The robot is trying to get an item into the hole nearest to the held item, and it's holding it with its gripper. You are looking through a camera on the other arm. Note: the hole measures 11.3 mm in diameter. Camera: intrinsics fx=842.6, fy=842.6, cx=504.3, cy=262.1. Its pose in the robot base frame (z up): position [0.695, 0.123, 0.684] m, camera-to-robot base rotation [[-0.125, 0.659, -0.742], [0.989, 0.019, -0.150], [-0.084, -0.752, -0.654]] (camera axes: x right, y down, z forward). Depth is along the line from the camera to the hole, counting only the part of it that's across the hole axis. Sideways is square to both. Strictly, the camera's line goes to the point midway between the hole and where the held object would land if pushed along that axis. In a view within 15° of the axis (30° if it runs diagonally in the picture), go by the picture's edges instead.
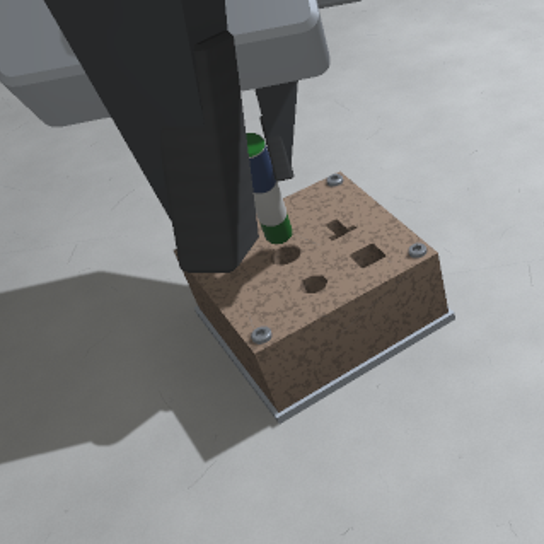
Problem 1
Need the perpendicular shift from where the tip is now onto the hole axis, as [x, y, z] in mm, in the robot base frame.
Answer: [3.0, 1.4, 0.0]

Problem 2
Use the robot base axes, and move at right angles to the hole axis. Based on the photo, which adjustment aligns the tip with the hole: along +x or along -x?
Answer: +x
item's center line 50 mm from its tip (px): (249, 147)

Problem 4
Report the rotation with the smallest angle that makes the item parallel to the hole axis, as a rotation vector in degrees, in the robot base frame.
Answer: [8, -15, 0]

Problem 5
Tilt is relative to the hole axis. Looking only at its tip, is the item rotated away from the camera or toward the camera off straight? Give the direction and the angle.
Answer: Away from the camera, 17°

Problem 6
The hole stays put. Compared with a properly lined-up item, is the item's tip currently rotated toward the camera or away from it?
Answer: The tip is rotated 17° away from the camera.
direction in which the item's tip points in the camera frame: [-0.03, 0.54, 0.84]
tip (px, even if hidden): (278, 233)

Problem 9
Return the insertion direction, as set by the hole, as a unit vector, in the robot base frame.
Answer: [0.00, 0.00, -1.00]
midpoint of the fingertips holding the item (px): (261, 184)
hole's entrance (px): (285, 254)

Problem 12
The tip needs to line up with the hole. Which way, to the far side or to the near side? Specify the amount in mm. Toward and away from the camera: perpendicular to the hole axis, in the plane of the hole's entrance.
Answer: near side, 3 mm
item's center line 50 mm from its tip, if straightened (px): (240, 120)
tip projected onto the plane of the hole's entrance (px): (284, 249)
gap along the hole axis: 8 mm
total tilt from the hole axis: 17 degrees
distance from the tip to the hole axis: 3 mm
